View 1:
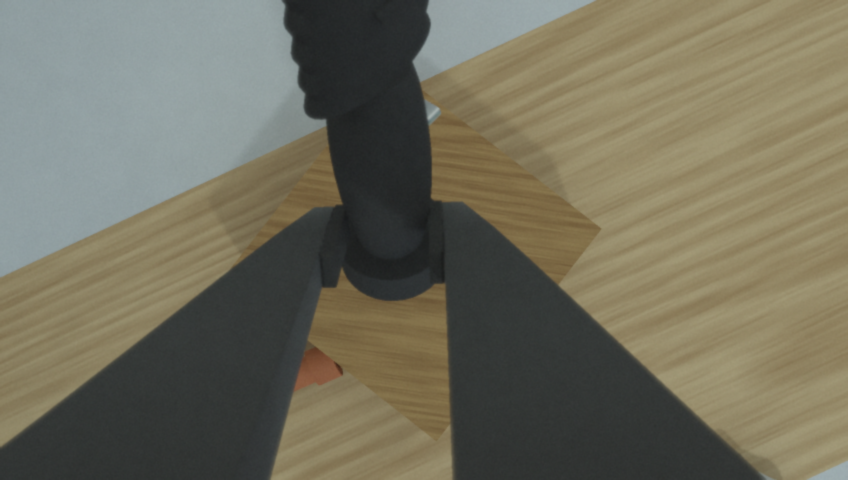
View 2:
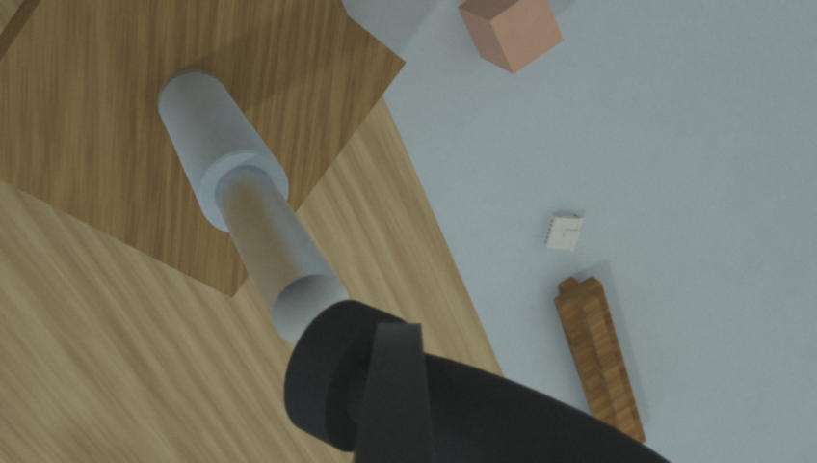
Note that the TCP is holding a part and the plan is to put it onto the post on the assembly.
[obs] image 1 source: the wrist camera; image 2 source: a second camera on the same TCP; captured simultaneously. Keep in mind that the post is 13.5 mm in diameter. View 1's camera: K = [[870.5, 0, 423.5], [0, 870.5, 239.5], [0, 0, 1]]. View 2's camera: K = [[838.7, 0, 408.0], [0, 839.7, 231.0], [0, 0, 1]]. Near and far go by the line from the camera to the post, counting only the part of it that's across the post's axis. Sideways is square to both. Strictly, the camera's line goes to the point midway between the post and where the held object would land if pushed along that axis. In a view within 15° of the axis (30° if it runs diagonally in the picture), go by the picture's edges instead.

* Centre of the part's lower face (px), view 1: (394, 254)
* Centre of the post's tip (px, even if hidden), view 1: (397, 247)
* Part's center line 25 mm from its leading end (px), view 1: (384, 177)
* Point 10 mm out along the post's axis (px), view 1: (395, 246)
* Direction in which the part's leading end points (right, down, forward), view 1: [0.04, 0.53, 0.85]
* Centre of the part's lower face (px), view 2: (331, 365)
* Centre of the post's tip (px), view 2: (311, 310)
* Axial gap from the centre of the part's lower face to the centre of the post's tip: 16.6 mm
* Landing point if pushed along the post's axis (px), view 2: (302, 312)
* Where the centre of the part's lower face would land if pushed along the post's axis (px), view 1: (398, 254)
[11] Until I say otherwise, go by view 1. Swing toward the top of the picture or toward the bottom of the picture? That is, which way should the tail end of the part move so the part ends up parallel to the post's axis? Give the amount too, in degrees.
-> 31° down
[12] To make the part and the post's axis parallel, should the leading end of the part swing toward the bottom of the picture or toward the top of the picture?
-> Up
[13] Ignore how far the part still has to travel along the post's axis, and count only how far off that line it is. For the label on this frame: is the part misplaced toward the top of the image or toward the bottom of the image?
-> Bottom
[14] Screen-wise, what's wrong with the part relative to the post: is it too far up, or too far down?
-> It's too far down on the screen.
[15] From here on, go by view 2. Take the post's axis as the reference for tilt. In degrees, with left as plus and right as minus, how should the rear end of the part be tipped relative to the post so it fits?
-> +29°
